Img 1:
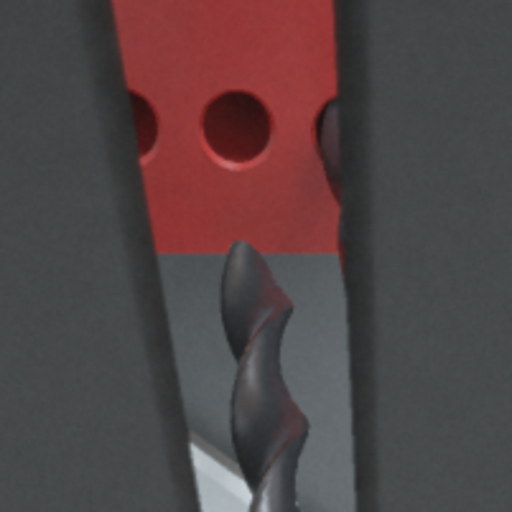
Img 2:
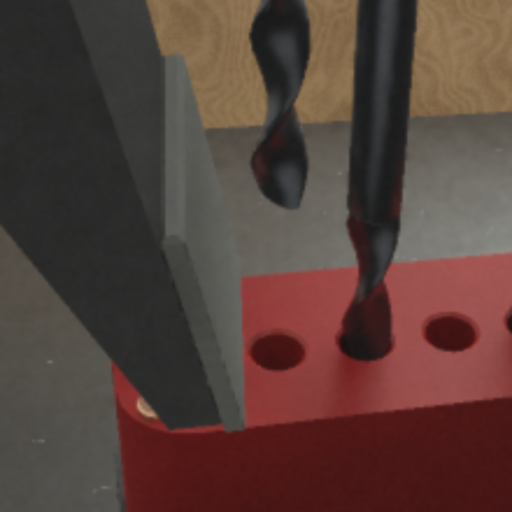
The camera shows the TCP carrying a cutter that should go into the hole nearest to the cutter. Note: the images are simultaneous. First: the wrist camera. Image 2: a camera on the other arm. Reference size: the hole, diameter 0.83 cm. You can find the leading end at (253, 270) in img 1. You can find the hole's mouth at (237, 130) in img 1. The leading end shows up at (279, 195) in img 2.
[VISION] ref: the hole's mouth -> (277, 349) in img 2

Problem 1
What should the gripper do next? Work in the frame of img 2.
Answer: It's lined up and straight, so push it straight in.
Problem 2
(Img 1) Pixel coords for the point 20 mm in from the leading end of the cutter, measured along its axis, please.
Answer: (265, 387)
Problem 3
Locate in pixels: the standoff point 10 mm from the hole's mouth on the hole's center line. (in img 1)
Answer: (242, 175)
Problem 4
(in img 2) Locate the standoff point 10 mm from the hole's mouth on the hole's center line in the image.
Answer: (278, 300)
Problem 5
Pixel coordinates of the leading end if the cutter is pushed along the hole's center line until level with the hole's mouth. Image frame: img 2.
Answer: (277, 349)
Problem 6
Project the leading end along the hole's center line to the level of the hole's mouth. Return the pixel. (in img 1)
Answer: (237, 130)
